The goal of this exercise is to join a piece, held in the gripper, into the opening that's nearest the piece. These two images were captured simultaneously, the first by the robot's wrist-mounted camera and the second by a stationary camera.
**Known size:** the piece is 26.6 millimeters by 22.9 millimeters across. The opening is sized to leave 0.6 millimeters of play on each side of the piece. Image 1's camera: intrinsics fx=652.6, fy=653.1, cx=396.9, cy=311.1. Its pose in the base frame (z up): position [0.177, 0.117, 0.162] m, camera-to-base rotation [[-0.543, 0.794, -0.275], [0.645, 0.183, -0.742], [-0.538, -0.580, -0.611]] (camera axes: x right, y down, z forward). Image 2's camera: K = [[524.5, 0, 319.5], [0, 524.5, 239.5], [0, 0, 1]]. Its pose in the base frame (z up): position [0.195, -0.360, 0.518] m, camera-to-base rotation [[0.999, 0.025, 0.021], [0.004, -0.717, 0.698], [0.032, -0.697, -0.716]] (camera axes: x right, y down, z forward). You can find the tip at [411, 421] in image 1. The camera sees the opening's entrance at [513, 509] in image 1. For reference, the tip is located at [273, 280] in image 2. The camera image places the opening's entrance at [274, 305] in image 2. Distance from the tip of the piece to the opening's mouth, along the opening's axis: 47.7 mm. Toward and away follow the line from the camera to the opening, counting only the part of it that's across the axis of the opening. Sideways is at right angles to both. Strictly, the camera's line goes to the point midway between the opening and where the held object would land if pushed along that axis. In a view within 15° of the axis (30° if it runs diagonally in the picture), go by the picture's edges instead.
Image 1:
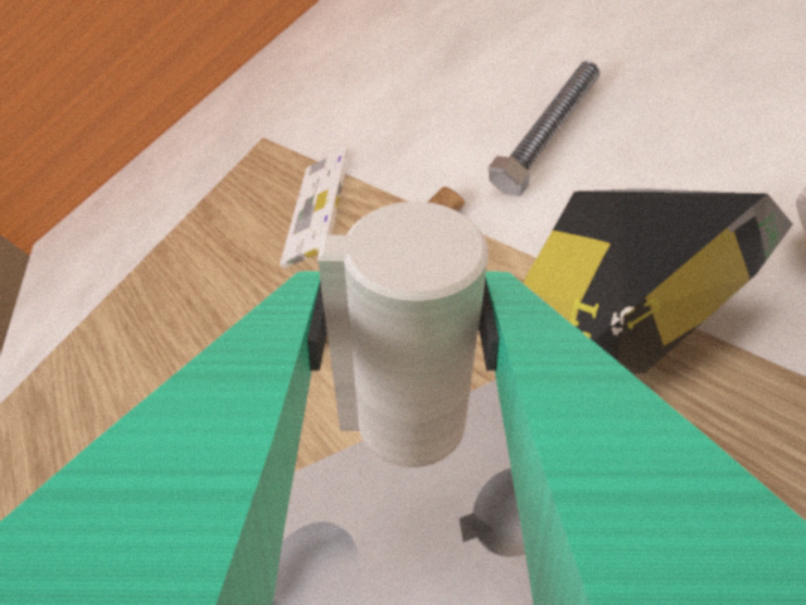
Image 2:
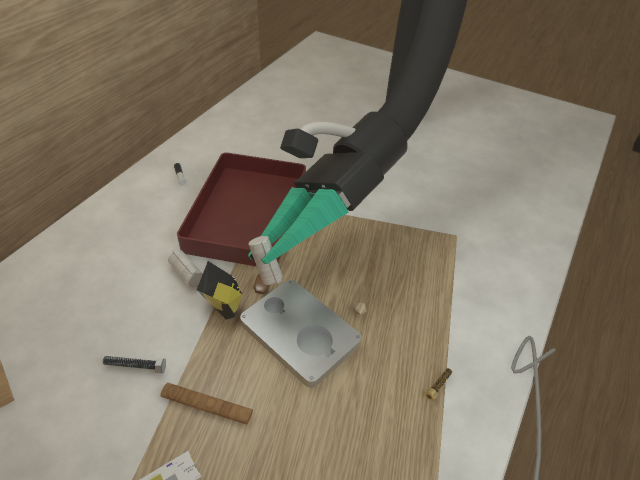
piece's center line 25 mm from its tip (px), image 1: [413, 347]
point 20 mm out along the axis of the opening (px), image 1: [477, 476]
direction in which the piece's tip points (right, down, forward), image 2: [0.30, 0.90, 0.32]
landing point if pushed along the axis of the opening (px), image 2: [274, 306]
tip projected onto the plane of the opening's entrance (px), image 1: [508, 509]
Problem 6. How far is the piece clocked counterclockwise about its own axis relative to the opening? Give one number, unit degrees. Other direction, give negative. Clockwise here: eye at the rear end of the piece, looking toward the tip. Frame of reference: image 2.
-6
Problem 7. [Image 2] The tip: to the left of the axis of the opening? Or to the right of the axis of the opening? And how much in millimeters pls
right, 0.4 mm
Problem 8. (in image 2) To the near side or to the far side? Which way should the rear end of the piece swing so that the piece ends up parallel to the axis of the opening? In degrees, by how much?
near side, 28 deg
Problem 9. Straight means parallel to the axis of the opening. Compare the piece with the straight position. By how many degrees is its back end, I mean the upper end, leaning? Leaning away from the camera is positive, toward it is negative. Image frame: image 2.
+28°
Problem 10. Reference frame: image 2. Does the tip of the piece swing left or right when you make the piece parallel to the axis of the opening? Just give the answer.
left
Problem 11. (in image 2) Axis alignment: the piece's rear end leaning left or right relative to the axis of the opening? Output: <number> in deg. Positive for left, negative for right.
17
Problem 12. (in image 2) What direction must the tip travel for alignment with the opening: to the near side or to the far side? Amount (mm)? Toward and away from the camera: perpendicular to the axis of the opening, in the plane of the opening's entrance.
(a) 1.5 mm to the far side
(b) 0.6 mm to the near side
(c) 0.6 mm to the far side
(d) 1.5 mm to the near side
a
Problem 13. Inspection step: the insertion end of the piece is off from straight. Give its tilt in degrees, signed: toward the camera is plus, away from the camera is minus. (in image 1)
-22°
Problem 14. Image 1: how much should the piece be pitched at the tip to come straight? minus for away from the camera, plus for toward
+22°
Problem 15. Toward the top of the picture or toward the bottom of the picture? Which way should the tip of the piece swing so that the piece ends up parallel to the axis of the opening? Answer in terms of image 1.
up
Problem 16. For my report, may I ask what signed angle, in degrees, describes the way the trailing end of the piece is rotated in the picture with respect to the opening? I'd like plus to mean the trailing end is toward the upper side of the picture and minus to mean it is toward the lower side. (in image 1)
+24°
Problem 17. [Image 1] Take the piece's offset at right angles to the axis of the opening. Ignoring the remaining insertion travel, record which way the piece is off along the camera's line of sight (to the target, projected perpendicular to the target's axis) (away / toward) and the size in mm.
Away, 1.3 mm
